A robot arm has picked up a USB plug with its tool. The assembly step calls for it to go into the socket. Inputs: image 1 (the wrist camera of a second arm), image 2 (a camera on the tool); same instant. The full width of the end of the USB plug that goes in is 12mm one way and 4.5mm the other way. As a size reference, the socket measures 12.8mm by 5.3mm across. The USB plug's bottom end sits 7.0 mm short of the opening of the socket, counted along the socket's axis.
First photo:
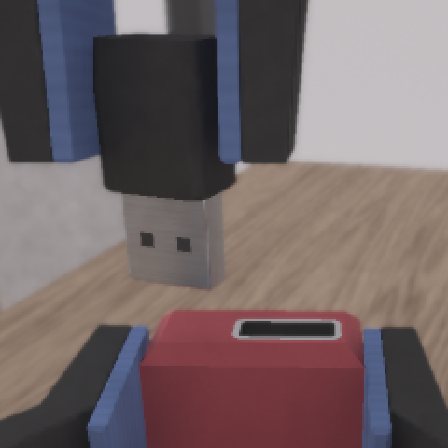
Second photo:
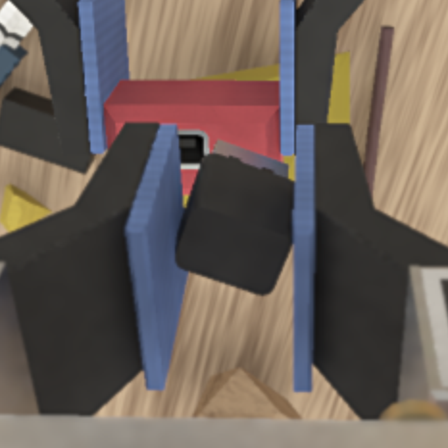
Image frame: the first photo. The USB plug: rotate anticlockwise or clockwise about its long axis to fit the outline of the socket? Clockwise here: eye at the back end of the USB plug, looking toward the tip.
anticlockwise

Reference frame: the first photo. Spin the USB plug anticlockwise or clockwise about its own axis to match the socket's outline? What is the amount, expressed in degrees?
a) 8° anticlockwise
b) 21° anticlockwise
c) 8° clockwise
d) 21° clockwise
b

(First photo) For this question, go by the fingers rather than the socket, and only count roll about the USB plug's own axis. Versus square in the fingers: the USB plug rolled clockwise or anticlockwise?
clockwise

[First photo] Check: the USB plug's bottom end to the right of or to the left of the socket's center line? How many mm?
left, 14 mm

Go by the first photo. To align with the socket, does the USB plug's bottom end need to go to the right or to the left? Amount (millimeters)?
right, 14 mm
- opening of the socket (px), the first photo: (287, 329)
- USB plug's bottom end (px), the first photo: (177, 280)
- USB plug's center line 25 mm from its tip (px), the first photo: (162, 76)
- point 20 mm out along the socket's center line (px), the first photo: (285, 179)
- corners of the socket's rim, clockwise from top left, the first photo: (241, 321), (334, 322), (334, 337), (238, 336)
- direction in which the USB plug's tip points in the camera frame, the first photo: [0.00, 0.89, 0.45]
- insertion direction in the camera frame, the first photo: [0.00, 0.89, 0.45]
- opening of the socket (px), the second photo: (165, 149)
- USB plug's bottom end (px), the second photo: (248, 163)
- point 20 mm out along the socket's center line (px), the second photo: (143, 200)
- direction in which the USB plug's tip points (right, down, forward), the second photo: [0.03, -0.42, 0.91]
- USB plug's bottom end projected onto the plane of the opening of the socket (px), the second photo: (251, 147)
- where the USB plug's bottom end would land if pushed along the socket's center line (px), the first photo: (181, 330)

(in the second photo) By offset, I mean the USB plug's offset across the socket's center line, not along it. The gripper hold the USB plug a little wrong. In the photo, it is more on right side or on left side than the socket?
Right side

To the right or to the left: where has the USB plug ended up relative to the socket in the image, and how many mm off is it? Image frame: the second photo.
To the right, 13 mm
